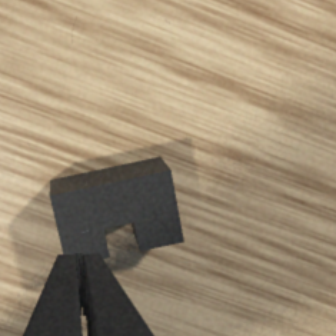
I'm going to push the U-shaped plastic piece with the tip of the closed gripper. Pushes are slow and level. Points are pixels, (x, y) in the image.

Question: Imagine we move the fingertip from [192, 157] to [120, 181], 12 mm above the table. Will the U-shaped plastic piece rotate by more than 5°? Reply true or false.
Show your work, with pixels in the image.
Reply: In the image, it goes mostly left.
The center of mass is at [114, 207].
The push's line passes above the center of mass.
Pushing left, above the center of mass, turns it counterclockwise.
Answer: true
